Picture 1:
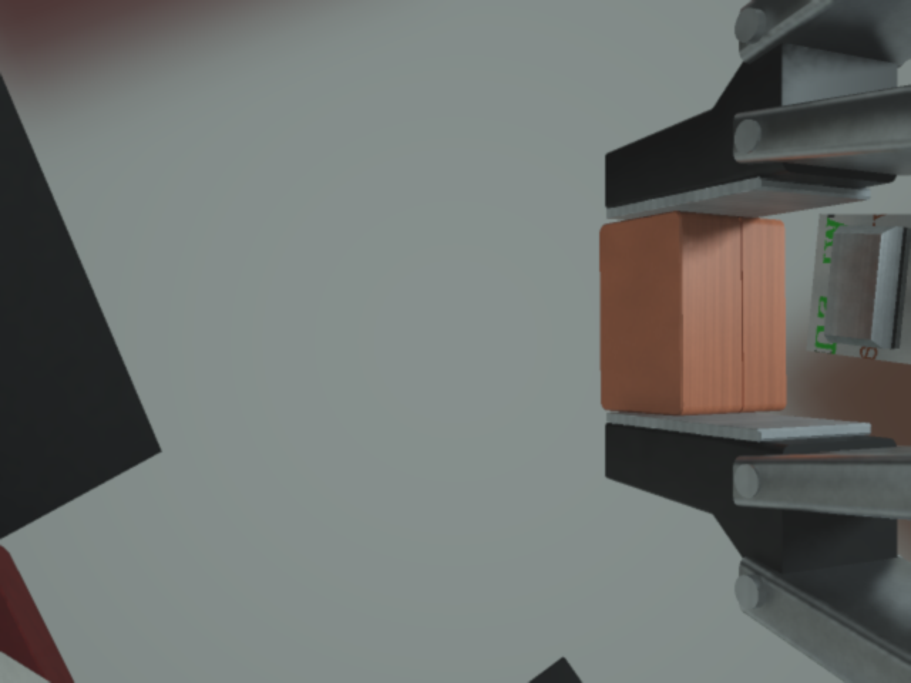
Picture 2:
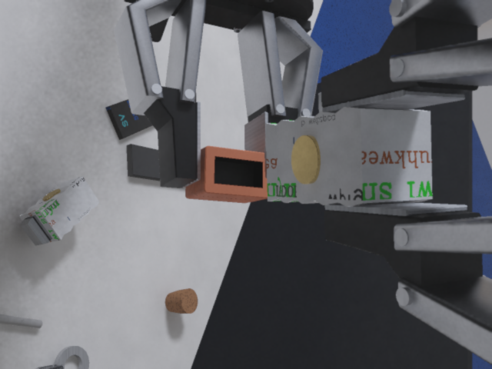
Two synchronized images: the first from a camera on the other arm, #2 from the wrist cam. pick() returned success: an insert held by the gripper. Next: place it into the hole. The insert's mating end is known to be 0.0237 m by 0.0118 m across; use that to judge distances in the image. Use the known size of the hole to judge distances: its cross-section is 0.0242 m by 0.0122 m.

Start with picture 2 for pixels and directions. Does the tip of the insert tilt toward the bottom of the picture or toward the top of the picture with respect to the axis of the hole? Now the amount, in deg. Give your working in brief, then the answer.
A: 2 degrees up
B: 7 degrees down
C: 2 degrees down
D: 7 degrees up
Tip at [286, 162]
50 mm back along its center line: [369, 157]
If it were straight, that would be at [369, 136]
The difference has a component of 19.9 px toward the bottom of the picture
At about 3.16 px/mm, that's 19.9 / 3.16 = 6.3 mm
Its rear end leans asin(6.3 / 50) = 7° that way, so its tip points toward the top of the picture
So: D
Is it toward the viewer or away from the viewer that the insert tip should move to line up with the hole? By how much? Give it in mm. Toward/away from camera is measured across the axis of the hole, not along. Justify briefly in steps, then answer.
Picture 2: tip at [286, 162], hole at [239, 172]
Picture 1: tip at [851, 285], hole at [740, 317]
Let g be the gap along the axis, d the offset away from picture 2's camera, and s the offset downward in picture 2
s ≈ 2.5 mm
In picture 2 it looks 19.4 mm out along the axis: 0.47 g + 0.88 d - 0.01 s = 19.4
In picture 1 it looks 20.7 mm out along the axis: 0.69 g + 0.24 d - 0.68 s = 20.7
Solving: g = 30.4 mm, d = 5.8 mm
So: 5.8 mm toward
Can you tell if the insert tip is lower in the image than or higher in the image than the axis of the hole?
Lower
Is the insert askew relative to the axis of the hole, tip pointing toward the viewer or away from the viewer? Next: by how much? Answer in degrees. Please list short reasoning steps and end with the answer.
If it were straight, the insert would be seen about 33° from end-on
It's seen about 31° from end-on
Its rear end leans 33 - 31 = 2° toward the viewer, so its tip points away from the viewer
So: 2 degrees away
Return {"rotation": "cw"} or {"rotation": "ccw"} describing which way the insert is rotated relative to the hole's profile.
{"rotation": "ccw"}
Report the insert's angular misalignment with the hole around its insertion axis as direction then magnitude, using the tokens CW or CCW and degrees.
CCW 7
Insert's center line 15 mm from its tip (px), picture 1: [891, 287]
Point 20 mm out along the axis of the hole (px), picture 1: [816, 318]
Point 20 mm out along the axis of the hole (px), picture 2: [260, 165]
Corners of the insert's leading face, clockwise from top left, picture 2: [264, 150], [307, 150], [308, 174], [265, 175]
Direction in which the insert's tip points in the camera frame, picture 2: [-0.45, 0.00, 0.89]
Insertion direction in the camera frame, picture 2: [-0.45, 0.13, 0.88]
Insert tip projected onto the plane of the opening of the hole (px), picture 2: [252, 173]
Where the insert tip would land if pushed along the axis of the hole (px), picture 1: [740, 280]
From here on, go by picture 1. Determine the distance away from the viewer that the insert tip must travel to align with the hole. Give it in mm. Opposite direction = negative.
-0.5
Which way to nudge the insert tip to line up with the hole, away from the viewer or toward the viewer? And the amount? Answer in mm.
0.5 mm toward
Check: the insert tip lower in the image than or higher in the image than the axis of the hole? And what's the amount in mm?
6.6 mm higher
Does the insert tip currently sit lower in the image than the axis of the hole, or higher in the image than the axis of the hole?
Higher
